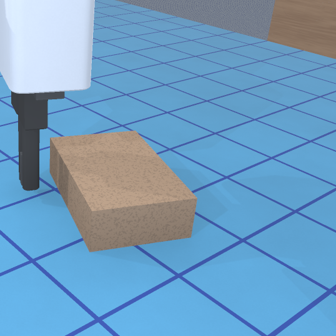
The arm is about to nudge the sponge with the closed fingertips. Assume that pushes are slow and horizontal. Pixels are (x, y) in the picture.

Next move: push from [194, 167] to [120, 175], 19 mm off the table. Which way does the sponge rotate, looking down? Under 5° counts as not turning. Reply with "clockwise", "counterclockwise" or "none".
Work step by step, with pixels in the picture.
In the picture, it goes mostly left.
The center of mass is at [115, 183]. Projected to the push's height, it's at [116, 174].
The push's line passes through the center of mass.
Pushing left, through the center of mass, slides it with almost no turn.
Answer: none
